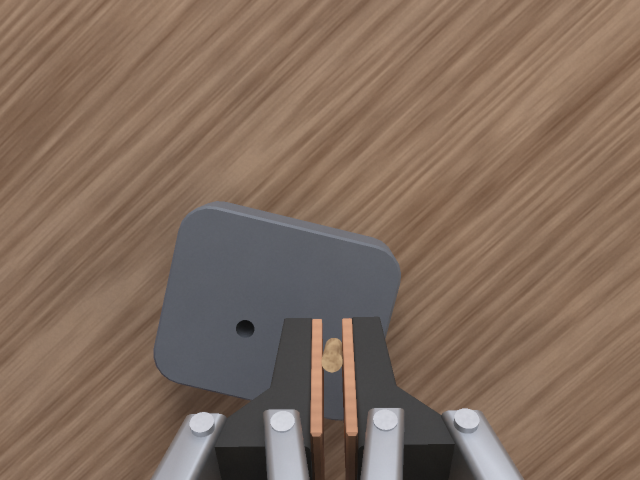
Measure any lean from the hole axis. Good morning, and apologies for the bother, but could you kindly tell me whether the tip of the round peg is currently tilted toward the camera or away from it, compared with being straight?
Away
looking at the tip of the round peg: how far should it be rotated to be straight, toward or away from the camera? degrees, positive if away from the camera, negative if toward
-11°
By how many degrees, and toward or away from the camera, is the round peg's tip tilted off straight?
11 degrees, away from the camera.
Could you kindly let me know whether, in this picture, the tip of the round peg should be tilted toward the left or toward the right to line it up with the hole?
The tip should be tilted toward the left.
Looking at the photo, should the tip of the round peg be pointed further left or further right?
It should be pointed further left.
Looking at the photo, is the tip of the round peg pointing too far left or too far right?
It's pointing too far right.
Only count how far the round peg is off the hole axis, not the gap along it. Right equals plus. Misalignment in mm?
24 mm
